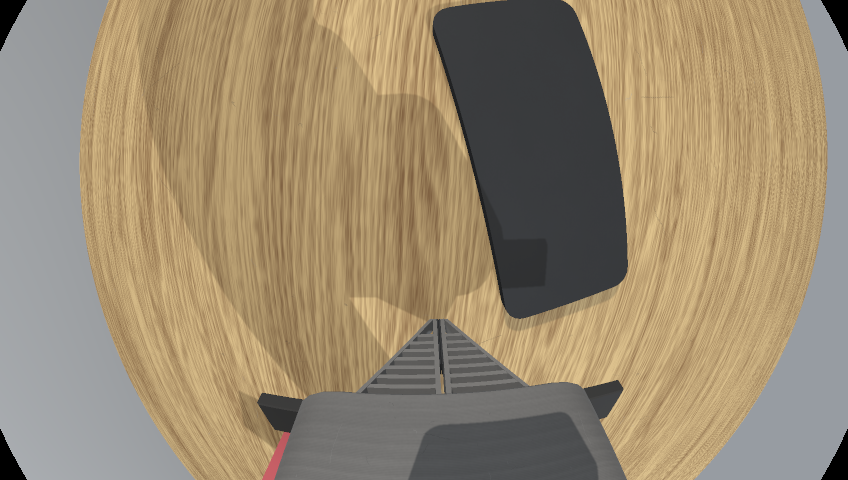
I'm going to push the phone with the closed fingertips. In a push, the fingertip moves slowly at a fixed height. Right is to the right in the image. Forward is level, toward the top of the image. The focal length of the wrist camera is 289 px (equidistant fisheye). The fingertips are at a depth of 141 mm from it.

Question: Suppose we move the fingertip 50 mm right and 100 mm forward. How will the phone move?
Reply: It slides along with almost no turn.
